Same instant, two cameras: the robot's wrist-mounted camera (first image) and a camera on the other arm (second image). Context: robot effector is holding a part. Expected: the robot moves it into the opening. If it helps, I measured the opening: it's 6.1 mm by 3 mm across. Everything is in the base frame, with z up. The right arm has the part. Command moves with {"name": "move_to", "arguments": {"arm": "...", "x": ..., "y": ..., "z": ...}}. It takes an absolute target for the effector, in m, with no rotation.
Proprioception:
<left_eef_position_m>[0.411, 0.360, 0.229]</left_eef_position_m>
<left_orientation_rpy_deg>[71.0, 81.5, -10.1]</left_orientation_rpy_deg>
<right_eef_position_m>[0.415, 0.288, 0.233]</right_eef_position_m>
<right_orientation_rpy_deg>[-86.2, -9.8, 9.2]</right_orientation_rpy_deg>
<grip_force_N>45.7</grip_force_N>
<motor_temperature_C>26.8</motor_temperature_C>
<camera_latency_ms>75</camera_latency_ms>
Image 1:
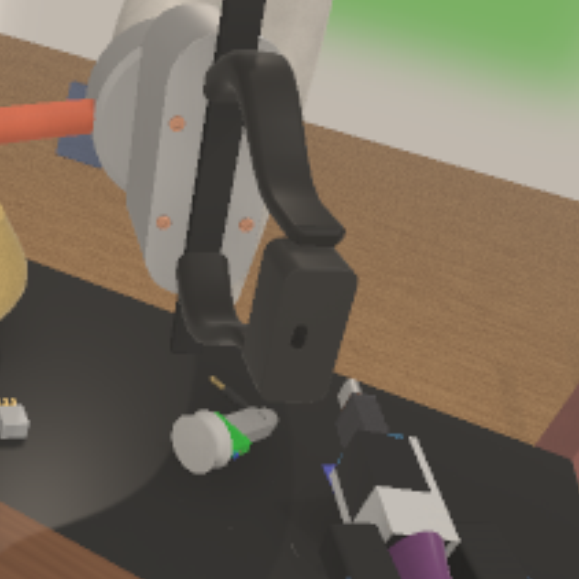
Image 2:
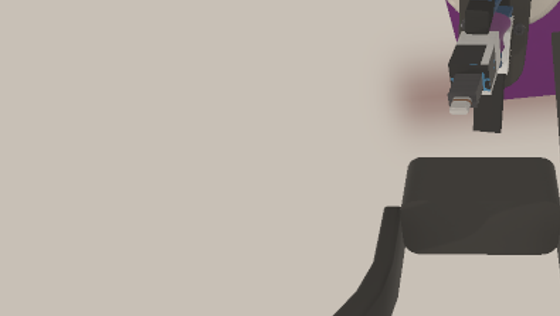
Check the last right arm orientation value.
[-86.2, -9.8, 9.2]
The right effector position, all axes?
[0.415, 0.288, 0.233]
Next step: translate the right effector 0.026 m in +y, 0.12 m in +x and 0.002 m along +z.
{"name": "move_to", "arguments": {"arm": "right", "x": 0.535, "y": 0.314, "z": 0.235}}
